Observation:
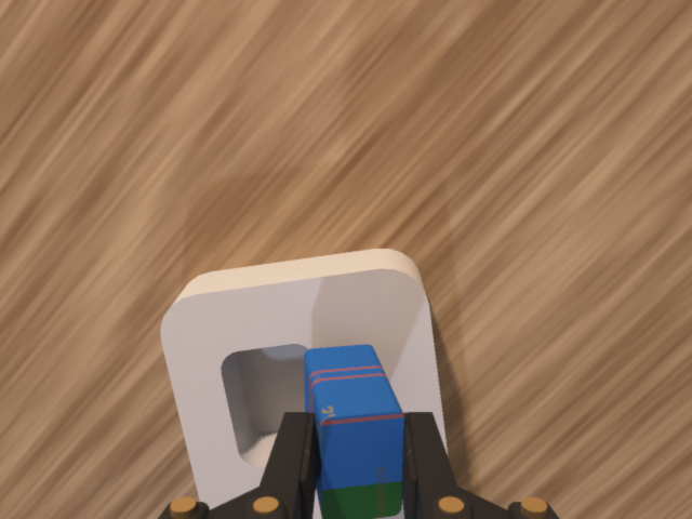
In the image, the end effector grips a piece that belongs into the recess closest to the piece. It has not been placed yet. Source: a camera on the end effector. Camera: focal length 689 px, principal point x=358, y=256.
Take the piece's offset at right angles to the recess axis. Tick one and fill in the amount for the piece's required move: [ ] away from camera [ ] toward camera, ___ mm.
Away from camera, 9.4 mm
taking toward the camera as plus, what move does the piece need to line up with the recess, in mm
-9.4 mm
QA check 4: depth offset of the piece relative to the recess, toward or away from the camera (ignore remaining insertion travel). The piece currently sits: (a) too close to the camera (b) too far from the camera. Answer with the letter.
a
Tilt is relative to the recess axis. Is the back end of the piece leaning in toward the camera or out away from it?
away
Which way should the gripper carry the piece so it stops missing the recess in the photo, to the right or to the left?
It should carry it to the left.
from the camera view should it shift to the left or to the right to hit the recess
to the left
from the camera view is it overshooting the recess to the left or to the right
to the right
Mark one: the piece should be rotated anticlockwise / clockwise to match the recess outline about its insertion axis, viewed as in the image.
anticlockwise
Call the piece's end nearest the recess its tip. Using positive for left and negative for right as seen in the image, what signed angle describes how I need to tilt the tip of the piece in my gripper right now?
-11.0°
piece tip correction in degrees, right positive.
11.0
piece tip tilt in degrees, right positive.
-11.0
